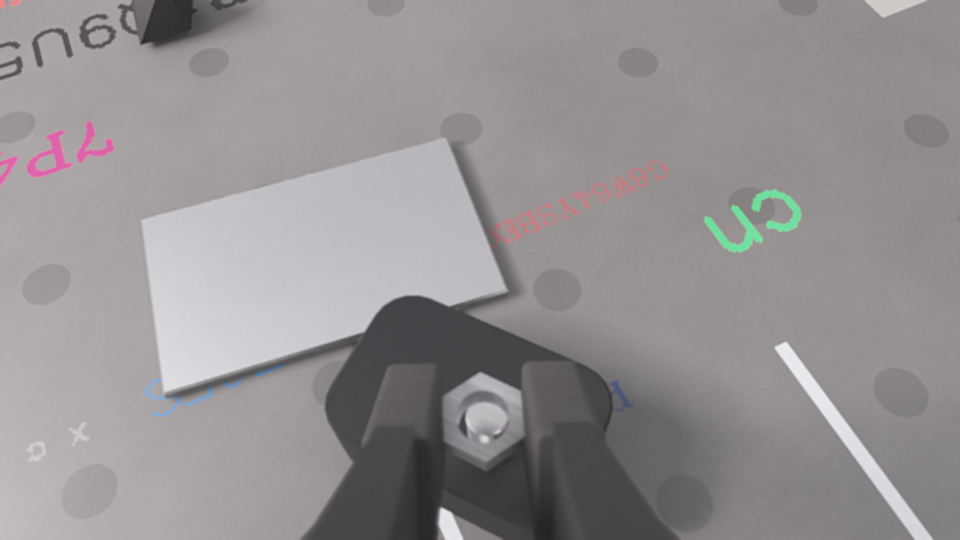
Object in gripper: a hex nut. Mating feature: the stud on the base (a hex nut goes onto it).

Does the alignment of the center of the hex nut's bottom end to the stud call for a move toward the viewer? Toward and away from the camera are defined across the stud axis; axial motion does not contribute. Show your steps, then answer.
Bottom at (484, 427), stud at (487, 414)
Gap along the axis ≈ 8.8 mm
Pushed straight on, it lands at (485, 443)
Its miss has a component of 28.7 px toward the viewer
Scale that way ≈ 5.34 px/mm
Offset = 28.7 / 5.34 = 5.4 mm
So: No
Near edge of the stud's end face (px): (488, 435)
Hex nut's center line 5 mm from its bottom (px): (483, 419)
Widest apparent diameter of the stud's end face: 42 px
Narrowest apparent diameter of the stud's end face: 40 px
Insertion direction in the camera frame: [0.02, 0.50, 0.86]
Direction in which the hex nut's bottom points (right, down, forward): [0.03, 0.44, 0.90]
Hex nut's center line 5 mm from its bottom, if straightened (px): (483, 417)
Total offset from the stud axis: 5.4 mm
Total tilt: 4°
